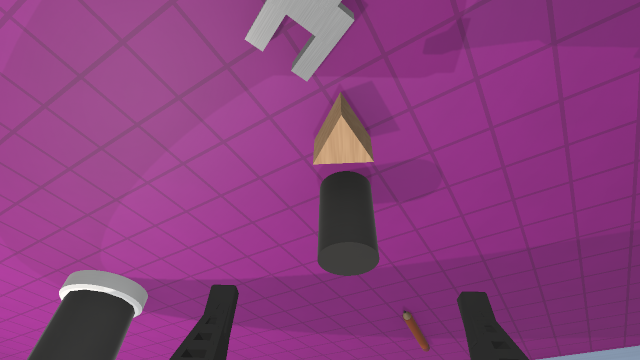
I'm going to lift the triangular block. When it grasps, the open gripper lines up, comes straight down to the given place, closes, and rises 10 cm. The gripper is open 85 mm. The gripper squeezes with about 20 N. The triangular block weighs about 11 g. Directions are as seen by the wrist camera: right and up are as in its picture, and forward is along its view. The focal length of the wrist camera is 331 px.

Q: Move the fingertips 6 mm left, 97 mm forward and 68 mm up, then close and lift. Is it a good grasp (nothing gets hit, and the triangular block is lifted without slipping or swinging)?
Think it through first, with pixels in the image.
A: Open fingertips: [265, 142] and [390, 145]
Their height above the table: 10 mm
Way in: clear.
The fingers overlap it by 16 mm from their tips.
Width at the pads: 39 mm
Once gripped, the pads press on it head-on.
Weight: about 11 g
Center of mass: [342, 135], 12 mm horizontally from the middle of where it's gripped
The pads can hold that.
Answer: Yes.
